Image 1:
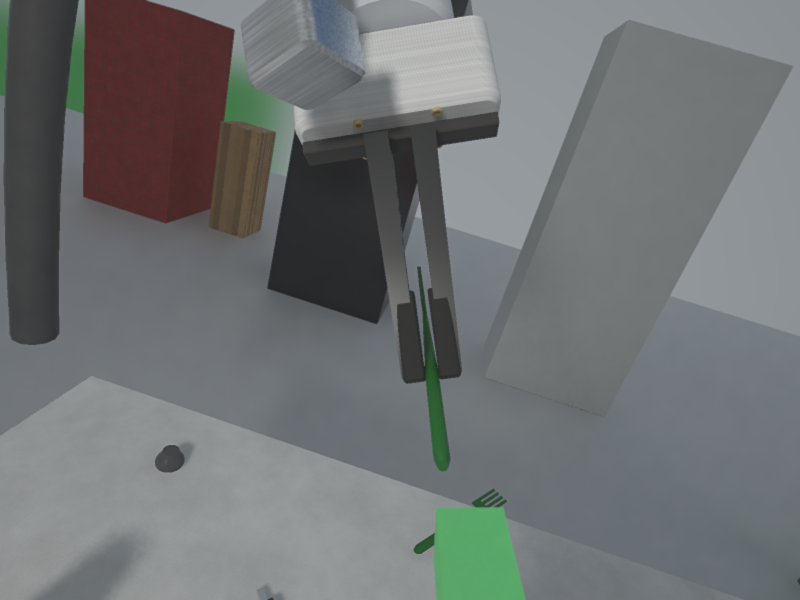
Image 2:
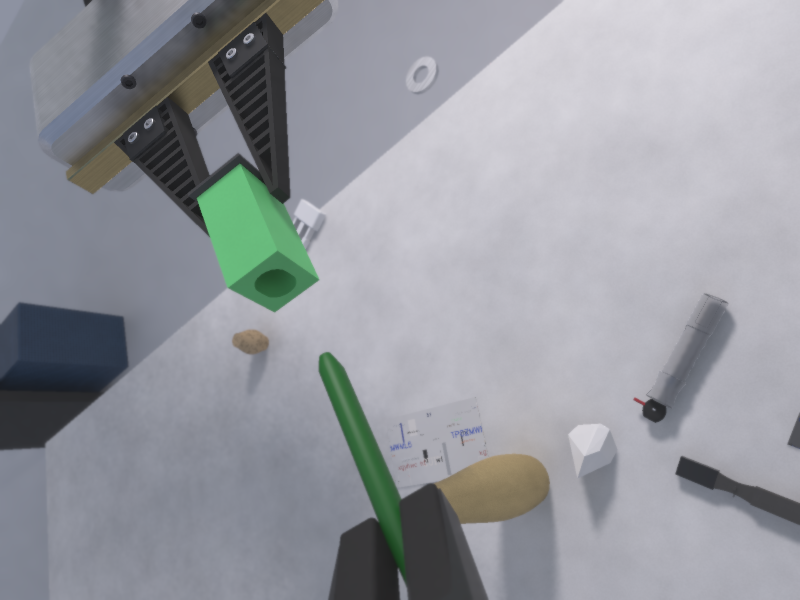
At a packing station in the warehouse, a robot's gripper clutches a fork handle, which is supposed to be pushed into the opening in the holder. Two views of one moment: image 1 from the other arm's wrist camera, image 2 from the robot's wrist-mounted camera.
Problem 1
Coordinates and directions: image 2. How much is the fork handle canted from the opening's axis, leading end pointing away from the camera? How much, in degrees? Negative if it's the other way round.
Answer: 4
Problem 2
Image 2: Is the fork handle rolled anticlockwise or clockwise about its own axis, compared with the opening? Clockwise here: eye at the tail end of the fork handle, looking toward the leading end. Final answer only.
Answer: clockwise
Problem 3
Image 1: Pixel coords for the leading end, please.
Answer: [442, 465]
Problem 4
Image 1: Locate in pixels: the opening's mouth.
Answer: [467, 535]
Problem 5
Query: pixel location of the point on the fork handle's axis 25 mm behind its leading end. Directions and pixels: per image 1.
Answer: [436, 411]
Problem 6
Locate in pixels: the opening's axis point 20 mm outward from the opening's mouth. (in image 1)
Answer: [458, 477]
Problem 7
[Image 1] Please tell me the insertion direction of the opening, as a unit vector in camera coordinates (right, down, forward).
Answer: [0.00, 0.42, -0.91]
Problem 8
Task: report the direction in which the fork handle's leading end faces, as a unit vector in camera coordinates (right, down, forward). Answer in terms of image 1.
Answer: [0.01, 0.48, -0.88]
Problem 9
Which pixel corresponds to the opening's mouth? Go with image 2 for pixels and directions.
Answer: [276, 283]
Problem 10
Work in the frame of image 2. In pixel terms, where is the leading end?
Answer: [326, 357]
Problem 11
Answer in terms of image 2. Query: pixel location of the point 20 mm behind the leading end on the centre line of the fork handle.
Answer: [355, 425]
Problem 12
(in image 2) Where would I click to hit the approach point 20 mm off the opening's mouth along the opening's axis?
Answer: [299, 341]
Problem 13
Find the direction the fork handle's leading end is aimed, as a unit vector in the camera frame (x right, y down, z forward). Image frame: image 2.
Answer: [-0.41, -0.72, 0.56]
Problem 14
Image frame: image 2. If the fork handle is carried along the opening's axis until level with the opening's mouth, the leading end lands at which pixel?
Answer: [292, 278]
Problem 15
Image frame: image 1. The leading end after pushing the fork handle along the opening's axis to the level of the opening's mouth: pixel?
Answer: [451, 541]
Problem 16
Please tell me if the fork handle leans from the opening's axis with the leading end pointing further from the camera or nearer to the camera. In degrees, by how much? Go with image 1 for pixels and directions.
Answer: further, 4 degrees
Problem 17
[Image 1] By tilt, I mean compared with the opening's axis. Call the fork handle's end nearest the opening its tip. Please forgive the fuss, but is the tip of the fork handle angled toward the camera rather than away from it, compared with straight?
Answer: No
